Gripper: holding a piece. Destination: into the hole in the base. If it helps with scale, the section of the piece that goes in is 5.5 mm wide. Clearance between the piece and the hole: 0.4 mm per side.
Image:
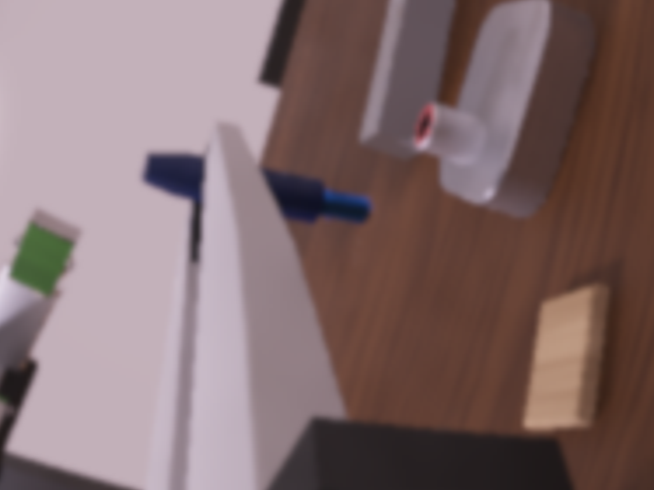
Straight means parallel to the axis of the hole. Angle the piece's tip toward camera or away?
toward
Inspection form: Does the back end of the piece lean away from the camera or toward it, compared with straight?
The back end leans 5° toward the camera.
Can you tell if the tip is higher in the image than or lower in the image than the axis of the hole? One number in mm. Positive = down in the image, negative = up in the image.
20.4
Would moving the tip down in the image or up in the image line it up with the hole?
up
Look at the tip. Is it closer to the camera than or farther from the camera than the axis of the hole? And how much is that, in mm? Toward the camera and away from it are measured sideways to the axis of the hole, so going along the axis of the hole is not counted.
Unclear from this view: probably between 13.0 mm closer and 3.0 mm closer. A closer look or another angle would help.
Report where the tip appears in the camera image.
(368, 211)
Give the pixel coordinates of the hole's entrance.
(424, 125)
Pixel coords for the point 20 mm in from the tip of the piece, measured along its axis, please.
(273, 193)
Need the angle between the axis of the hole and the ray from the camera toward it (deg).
72
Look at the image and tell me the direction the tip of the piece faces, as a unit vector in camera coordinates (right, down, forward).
[0.97, 0.20, 0.15]
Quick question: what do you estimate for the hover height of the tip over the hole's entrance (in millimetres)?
7.5
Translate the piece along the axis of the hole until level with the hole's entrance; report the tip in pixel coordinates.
(401, 222)
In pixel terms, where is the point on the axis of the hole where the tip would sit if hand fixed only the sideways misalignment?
(392, 114)
